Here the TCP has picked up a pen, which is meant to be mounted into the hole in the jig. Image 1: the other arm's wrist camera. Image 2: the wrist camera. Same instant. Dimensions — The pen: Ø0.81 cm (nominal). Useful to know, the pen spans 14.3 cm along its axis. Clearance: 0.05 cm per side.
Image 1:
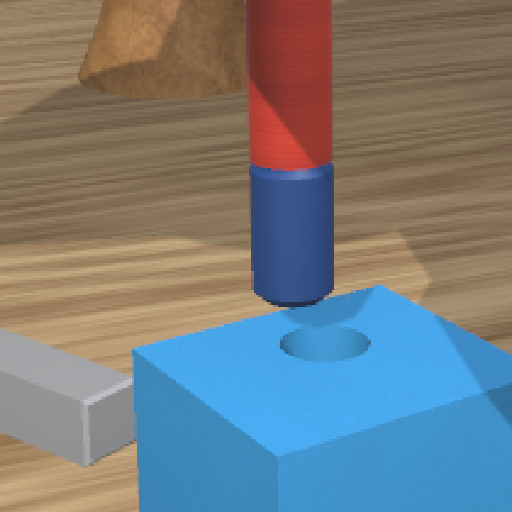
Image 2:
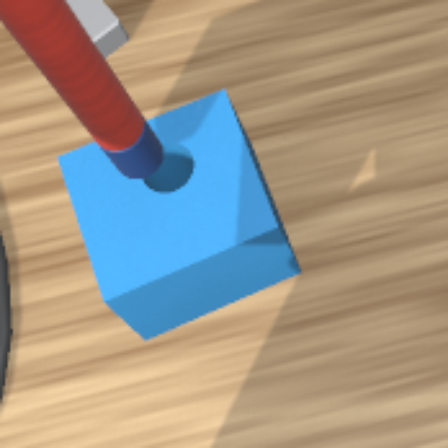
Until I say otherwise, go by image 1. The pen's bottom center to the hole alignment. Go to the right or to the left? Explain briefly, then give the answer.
Bottom at (293, 295), hole at (324, 343)
Gap along the axis ≈ 5.4 mm
Pushed straight in, it lands at (294, 346)
Its miss has a component of 30.9 px to the left
Scale that way ≈ 10.03 px/mm
Offset = 30.9 / 10.03 = 3.1 mm
Final answer: right
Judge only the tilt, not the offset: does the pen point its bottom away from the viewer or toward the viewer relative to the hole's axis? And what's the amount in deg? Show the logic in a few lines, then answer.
If it were straight, the pen would be seen about 68° from end-on
It's seen about 68° from end-on
Its back end leans 68 - 68 = 0°
Final answer: 0 deg
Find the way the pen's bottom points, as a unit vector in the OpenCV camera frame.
[0.01, 0.95, 0.31]
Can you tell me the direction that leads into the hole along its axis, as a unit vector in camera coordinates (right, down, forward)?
[0.00, 0.95, 0.31]
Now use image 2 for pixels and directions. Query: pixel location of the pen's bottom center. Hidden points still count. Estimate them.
(141, 157)
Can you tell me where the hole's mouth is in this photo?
(167, 167)
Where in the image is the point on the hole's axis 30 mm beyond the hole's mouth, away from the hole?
(122, 100)
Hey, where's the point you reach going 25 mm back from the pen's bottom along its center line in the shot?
(99, 100)
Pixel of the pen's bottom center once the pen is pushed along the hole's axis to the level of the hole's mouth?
(148, 168)
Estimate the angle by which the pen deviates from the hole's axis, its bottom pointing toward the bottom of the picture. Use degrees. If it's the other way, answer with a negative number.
0
